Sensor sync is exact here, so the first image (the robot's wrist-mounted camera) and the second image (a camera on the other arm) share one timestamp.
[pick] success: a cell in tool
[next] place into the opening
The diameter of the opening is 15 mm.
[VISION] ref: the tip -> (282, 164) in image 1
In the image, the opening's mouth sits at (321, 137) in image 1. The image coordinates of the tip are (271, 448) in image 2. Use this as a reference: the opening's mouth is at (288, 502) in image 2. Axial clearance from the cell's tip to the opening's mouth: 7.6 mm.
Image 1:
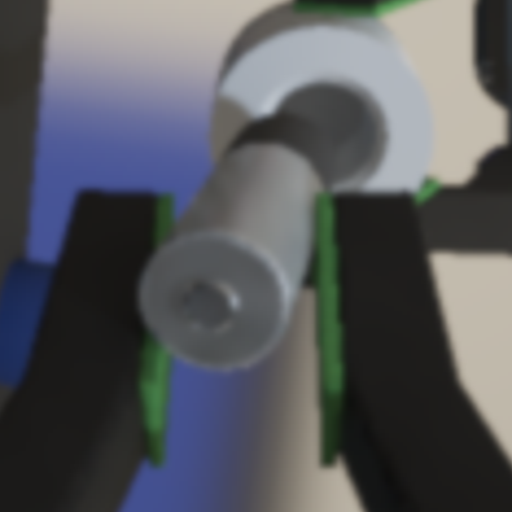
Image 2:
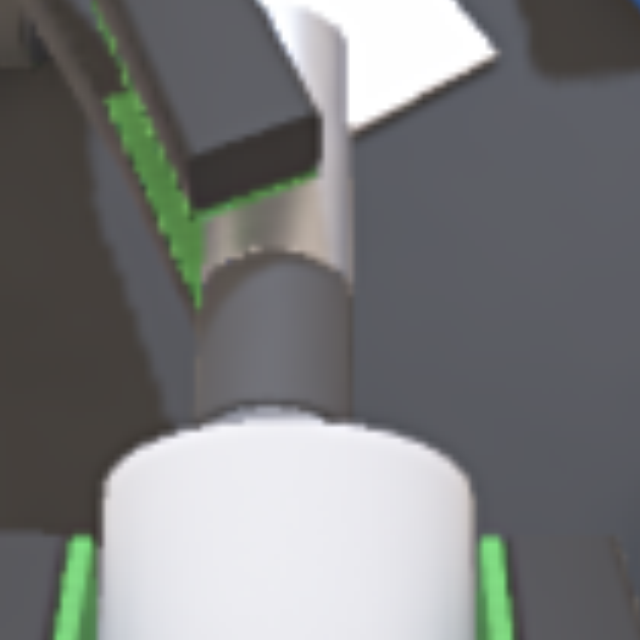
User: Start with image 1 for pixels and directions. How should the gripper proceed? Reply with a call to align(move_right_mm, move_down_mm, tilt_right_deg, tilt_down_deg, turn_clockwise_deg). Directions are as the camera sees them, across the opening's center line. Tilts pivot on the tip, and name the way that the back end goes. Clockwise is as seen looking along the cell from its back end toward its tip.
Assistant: align(5.3, -1.6, 8, 0, 0)
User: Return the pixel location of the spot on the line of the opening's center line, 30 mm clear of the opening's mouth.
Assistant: (331, 204)
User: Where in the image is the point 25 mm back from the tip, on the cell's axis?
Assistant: (253, 222)
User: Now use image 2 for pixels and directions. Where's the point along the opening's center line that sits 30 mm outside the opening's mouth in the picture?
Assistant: (291, 201)
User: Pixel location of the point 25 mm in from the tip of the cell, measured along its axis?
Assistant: (278, 231)
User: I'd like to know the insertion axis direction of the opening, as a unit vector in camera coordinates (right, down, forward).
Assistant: [0.00, 0.78, -0.63]
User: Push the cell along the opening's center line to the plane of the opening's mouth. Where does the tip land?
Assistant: (270, 527)
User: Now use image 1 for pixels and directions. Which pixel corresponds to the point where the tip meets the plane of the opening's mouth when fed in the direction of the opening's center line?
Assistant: (282, 149)
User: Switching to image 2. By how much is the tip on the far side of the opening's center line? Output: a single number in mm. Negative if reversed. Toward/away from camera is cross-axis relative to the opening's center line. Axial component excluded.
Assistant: 5.4
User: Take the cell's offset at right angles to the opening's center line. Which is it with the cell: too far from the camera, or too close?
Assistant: Too far from the camera, 5.4 mm.
